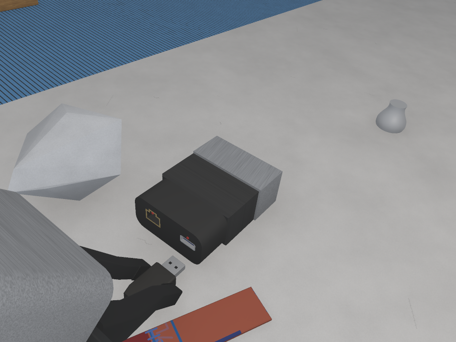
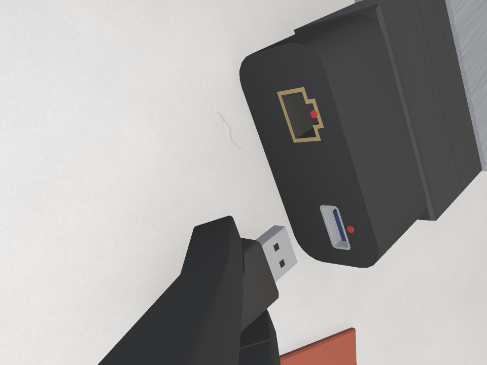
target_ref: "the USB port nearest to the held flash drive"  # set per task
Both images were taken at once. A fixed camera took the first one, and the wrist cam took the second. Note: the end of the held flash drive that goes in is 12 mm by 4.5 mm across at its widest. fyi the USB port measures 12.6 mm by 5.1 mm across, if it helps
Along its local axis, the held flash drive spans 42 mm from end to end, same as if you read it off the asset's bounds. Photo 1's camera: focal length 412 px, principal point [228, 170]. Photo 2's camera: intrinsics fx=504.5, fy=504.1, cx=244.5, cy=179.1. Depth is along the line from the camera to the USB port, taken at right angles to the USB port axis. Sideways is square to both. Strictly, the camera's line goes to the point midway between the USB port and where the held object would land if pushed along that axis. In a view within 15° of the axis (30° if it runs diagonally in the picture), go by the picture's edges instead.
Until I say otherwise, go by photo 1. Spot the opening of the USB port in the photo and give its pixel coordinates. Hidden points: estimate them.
[187, 242]
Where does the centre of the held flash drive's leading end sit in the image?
[178, 262]
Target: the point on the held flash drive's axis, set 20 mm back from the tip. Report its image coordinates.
[157, 280]
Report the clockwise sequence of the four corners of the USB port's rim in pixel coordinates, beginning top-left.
[180, 235], [194, 245], [194, 250], [180, 240]
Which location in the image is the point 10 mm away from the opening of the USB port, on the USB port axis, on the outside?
[177, 251]
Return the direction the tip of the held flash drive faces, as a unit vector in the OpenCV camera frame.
[0.61, -0.47, 0.64]
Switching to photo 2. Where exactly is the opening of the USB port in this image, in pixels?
[335, 227]
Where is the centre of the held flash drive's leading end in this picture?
[286, 243]
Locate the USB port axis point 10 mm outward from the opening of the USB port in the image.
[313, 246]
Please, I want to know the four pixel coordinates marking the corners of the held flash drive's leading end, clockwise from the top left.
[274, 224], [285, 226], [298, 262], [286, 260]
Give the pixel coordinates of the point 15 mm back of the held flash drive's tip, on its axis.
[251, 272]
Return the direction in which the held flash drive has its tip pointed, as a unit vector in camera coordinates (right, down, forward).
[0.67, -0.45, 0.59]
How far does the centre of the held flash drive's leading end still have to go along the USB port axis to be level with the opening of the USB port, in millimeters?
9.1 mm
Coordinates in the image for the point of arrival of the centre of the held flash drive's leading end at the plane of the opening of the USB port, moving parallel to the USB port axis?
[305, 227]
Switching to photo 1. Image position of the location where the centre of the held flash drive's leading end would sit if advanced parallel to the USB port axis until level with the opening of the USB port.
[187, 254]
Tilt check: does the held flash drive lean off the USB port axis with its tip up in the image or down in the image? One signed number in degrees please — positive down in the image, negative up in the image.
0.0
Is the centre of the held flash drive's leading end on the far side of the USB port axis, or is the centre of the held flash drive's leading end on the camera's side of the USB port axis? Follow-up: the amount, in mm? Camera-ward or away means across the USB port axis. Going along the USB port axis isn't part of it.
far side, 9.6 mm
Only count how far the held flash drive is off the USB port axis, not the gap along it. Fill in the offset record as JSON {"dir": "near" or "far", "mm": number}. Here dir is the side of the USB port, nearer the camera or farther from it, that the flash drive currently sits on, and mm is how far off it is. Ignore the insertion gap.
{"dir": "far", "mm": 9.6}
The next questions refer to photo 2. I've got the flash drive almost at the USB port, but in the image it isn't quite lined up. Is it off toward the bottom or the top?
top
